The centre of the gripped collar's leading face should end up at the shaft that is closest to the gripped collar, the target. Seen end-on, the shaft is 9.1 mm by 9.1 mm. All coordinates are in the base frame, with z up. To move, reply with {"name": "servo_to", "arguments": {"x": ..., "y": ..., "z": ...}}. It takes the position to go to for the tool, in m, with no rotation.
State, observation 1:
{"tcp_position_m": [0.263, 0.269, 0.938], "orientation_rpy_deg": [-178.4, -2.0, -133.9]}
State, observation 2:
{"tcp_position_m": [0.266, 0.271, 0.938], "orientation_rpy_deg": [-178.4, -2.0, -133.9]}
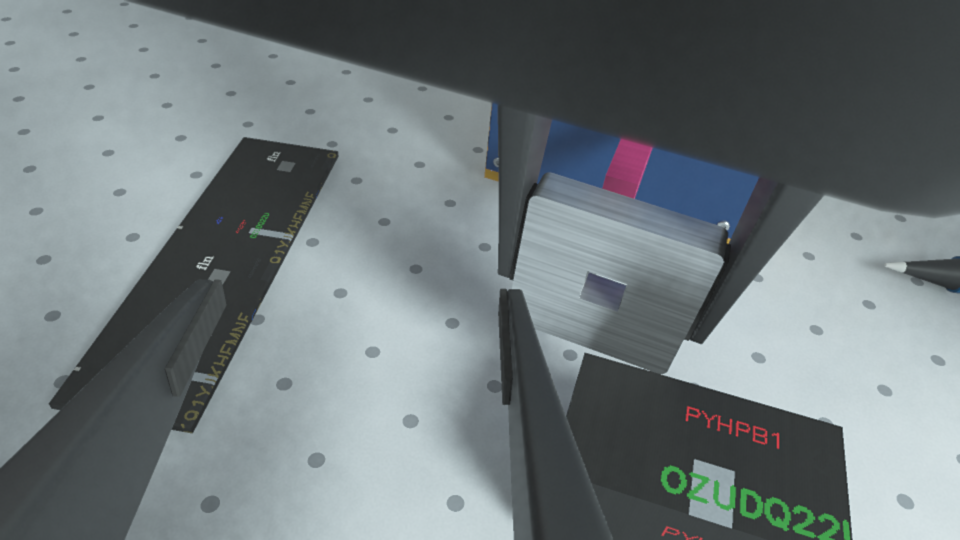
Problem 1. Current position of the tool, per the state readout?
[0.266, 0.271, 0.938]
